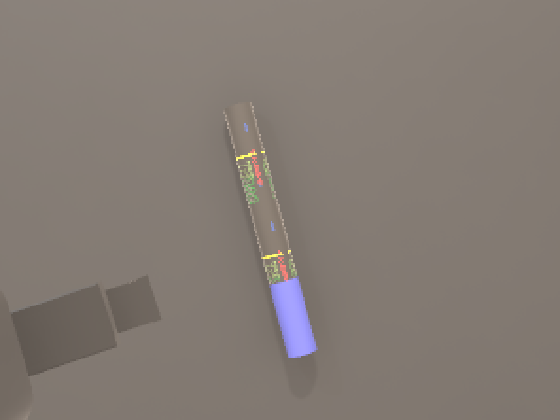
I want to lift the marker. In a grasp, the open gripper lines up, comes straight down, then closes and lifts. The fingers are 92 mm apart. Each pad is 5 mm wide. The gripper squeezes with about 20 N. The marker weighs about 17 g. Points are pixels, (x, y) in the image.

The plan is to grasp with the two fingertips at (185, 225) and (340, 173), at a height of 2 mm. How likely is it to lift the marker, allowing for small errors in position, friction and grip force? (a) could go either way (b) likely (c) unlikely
b
